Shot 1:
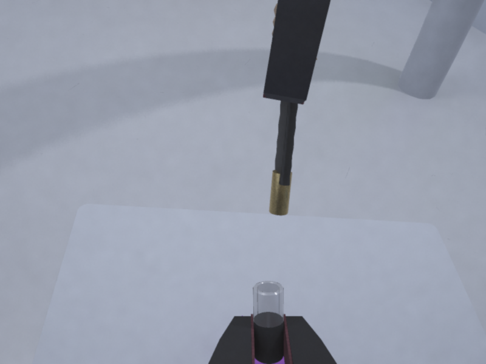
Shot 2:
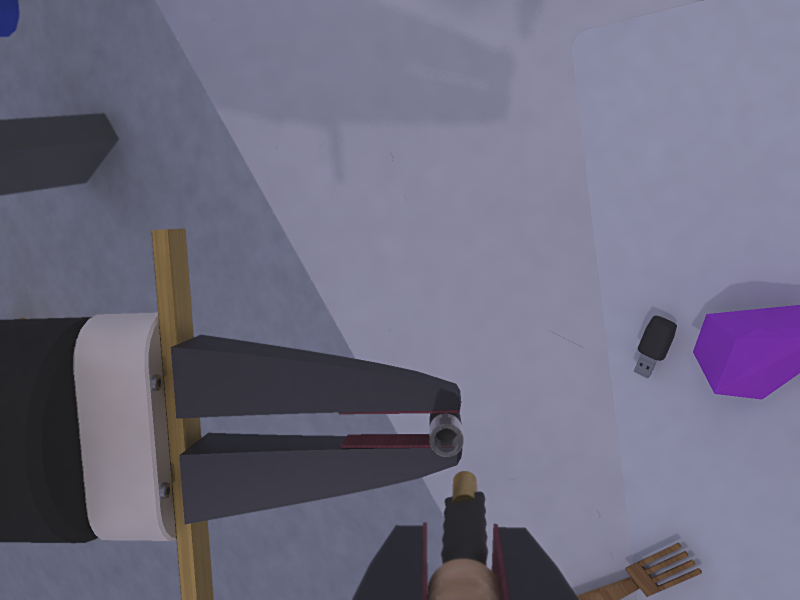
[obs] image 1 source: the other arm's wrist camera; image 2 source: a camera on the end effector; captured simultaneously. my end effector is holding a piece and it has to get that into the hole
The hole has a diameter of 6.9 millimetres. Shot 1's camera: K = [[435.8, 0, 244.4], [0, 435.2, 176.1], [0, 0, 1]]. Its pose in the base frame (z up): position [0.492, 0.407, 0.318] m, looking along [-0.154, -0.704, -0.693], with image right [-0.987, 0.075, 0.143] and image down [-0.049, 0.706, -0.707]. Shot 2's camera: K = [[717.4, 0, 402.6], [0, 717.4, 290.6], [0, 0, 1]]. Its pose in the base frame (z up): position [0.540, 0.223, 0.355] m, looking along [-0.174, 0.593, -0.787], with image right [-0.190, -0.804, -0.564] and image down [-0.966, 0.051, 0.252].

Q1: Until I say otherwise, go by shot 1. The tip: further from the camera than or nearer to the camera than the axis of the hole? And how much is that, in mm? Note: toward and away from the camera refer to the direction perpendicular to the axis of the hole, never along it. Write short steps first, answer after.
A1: Shot 1: tip at (278, 212), hole at (268, 287)
Shot 2: tip at (464, 481), hole at (446, 440)
Let g be the gap along the axis, d the offset away from shot 1's camera, and s the offset to the right in shot 1
s ≈ 3.3 mm
In shot 1 it looks 22.8 mm out along the axis: 0.9 g + 0.44 d - 0.01 s = 22.8
In shot 2 it looks 4.0 mm across the axis (right is positive): 1.0 d - 0.08 s = 4.0
Solving: g = 23.3 mm, d = 4.3 mm
=> further, 4.3 mm

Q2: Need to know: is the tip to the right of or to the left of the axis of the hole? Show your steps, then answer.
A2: Tip at (278, 212), hole at (268, 287)
Gap along the axis ≈ 23.3 mm
Pushed straight in, it lands at (278, 281)
Its miss has a component of 10.3 px to the right
Scale that way ≈ 3.12 px/mm
Offset = 10.3 / 3.12 = 3.3 mm
=> right

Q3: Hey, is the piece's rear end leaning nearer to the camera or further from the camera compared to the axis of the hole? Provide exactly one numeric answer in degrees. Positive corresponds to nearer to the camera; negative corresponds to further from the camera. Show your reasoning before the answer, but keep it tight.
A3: If it were straight, the piece would be seen about 74° from end-on
It's seen about 71° from end-on
Its rear end leans 74 - 71 = 3° nearer to the camera, so its tip points further from the camera
=> 3

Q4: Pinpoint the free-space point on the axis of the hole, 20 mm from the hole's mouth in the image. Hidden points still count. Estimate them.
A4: (267, 226)

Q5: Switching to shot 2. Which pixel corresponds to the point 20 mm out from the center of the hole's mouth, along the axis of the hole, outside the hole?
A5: (447, 463)

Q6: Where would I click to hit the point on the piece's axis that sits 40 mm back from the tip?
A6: (464, 571)

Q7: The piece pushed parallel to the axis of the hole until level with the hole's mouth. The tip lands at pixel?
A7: (461, 452)
